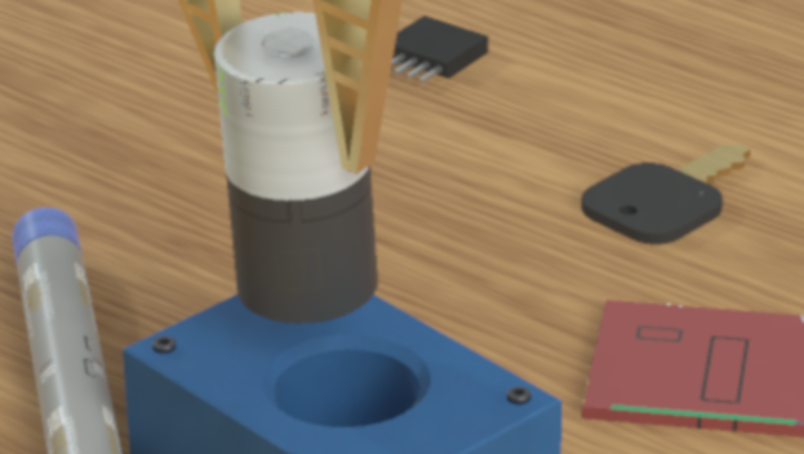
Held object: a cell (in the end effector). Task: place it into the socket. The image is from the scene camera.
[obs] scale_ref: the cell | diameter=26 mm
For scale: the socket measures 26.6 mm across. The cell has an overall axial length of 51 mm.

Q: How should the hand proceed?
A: Swing the cell's rear end 2.2° to the right, pivoting on its lower end. Shift the cell 7 mm to the right and 13 mm toward the viewer. Then slide it straight in.
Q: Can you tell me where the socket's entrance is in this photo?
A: [346, 379]
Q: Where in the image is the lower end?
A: [307, 286]
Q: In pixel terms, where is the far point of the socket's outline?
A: [345, 340]
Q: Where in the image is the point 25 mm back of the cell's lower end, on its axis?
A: [298, 168]
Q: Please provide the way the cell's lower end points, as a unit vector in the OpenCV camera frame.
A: [0.04, 0.85, 0.53]
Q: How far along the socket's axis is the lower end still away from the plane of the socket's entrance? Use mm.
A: 12 mm
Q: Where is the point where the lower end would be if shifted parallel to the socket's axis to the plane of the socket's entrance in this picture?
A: [309, 341]
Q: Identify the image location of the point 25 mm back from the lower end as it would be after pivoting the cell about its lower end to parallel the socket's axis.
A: [303, 167]
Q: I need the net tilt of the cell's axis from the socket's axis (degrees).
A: 2.3
